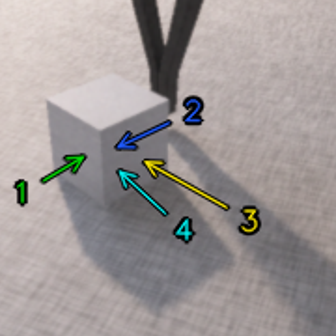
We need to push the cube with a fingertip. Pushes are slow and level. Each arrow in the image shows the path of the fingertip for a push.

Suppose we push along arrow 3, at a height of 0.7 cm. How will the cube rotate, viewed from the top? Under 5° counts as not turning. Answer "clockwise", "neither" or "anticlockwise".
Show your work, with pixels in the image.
The push goes from [226, 207] to [145, 162].
In the image, it goes mostly left.
The center of mass is at [108, 136]. Projected to the push's height, it's at [109, 161].
The push's line passes above the center of mass.
Pushing left, above the center of mass, turns it counterclockwise.
Answer: anticlockwise
